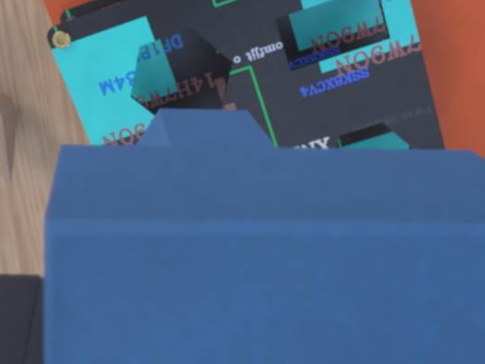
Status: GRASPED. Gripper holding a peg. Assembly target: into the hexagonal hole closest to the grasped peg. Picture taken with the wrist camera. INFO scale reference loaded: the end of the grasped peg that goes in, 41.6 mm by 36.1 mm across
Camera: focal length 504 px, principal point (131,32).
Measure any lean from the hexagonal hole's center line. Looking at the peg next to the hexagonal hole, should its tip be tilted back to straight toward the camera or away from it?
Its tip should be tilted back toward the camera.
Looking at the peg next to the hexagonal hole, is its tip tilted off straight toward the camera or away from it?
Its tip is tilted off away from the camera.
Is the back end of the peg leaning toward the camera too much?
Yes
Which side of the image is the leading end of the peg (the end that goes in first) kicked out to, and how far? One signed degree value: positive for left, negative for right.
4.8°
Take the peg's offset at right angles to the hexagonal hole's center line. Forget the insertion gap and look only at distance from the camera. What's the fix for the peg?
Move it away from the camera.
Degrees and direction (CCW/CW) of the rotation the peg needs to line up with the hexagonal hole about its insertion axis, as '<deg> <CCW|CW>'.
22.2 CCW
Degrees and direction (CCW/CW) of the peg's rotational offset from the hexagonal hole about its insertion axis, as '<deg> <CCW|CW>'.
22.2 CW
